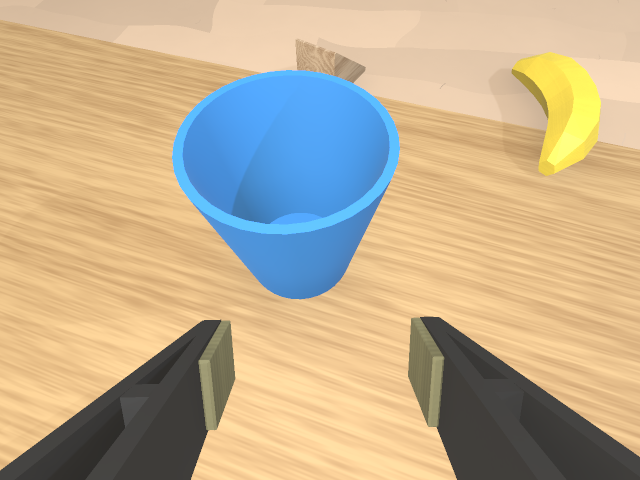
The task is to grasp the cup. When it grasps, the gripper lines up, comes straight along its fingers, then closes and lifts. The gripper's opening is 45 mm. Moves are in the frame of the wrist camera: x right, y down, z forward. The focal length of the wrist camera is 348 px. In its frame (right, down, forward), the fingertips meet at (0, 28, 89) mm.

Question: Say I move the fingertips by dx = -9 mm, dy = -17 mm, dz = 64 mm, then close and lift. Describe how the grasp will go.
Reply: A finger hits the cup on the way in.

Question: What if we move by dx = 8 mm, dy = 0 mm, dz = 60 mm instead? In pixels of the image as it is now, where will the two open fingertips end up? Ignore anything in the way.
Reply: (286, 305) and (391, 303)

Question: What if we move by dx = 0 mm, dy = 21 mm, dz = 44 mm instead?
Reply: (262, 368) and (379, 367)

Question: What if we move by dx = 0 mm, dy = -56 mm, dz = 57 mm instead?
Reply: (267, 174) and (374, 172)
